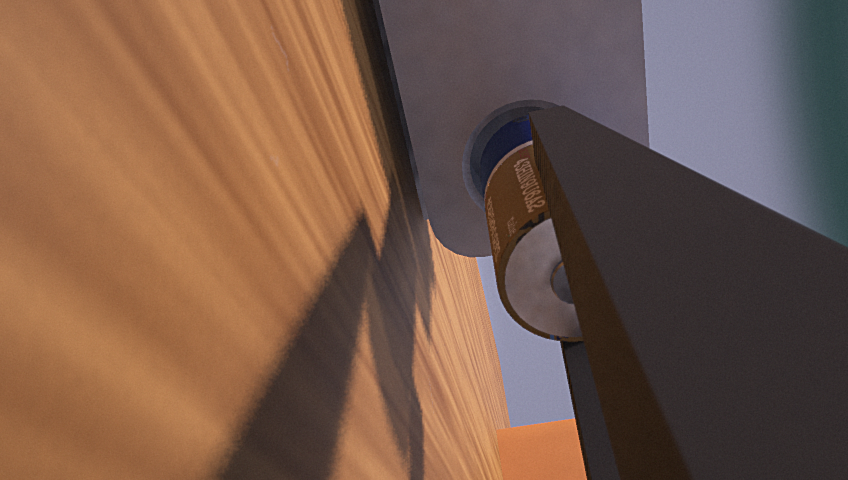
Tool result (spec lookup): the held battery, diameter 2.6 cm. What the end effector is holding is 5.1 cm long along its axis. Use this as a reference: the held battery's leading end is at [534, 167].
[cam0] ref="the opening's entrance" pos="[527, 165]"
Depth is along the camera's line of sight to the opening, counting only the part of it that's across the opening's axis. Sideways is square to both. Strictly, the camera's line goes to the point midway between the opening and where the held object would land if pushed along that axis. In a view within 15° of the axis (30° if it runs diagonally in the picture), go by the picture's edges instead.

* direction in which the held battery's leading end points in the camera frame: [0.03, -0.46, 0.89]
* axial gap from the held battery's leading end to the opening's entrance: 5 mm

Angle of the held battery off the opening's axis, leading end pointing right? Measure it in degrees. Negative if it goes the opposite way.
+1

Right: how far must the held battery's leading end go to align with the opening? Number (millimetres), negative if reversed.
-1

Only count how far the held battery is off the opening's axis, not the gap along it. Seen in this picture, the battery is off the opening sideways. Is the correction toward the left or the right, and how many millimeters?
Toward the left, 1 mm

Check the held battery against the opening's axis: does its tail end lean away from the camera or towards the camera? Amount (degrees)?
away, 2 deg
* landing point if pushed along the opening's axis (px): [532, 161]
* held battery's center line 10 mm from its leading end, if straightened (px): [541, 182]
